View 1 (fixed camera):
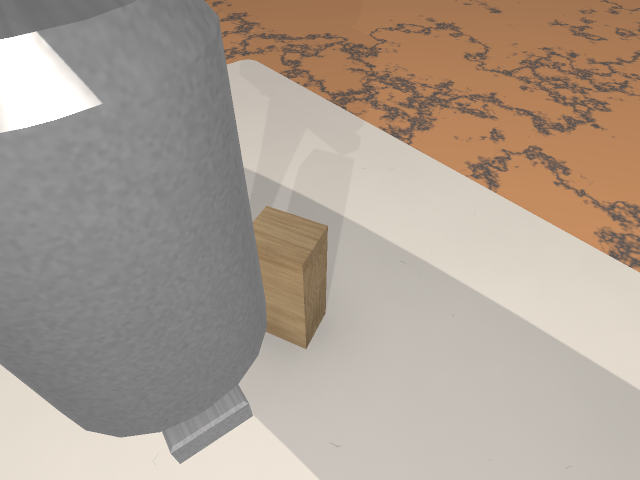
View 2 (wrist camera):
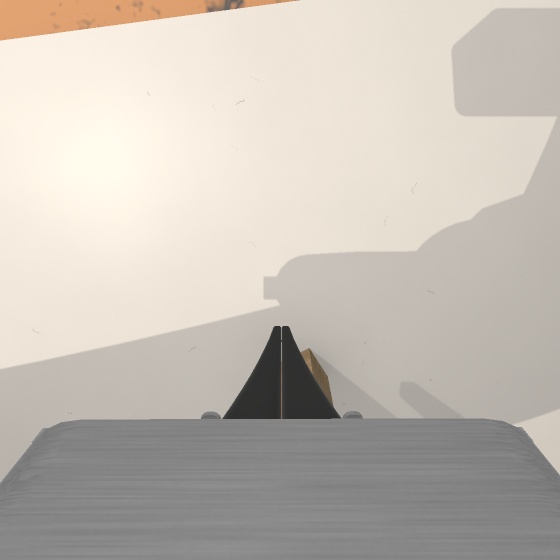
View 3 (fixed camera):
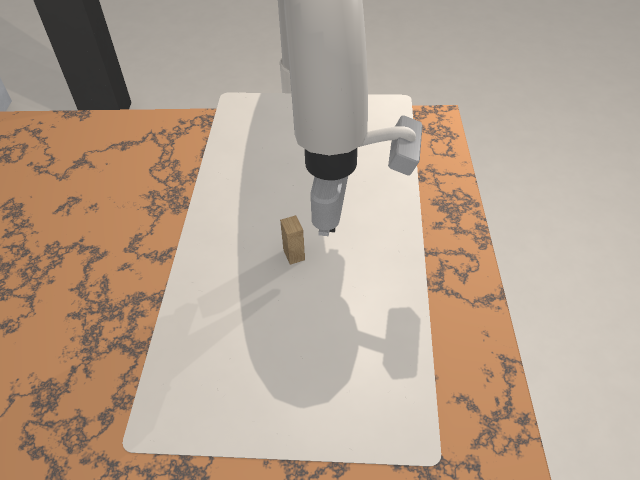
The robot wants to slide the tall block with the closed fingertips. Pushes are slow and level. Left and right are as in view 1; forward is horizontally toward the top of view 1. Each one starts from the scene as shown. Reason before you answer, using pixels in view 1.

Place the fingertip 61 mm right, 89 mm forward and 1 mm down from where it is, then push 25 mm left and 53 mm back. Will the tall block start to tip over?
Center of mass: (287, 282)
Path: (341, 178) to (285, 259)
The push is 46 mm up, and the edge of the base is 11 mm past the center of mass.
Tipping takes table friction over about 0.2, and most tables have more.
Answer: Yes

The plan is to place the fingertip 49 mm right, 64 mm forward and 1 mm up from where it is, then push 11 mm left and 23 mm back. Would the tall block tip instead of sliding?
Center of mass: (287, 282)
Path: (317, 210) to (290, 248)
The push is 48 mm up, and the edge of the base is 11 mm past the center of mass.
Tipping takes table friction over about 0.2, and most tables have more.
Answer: Yes.
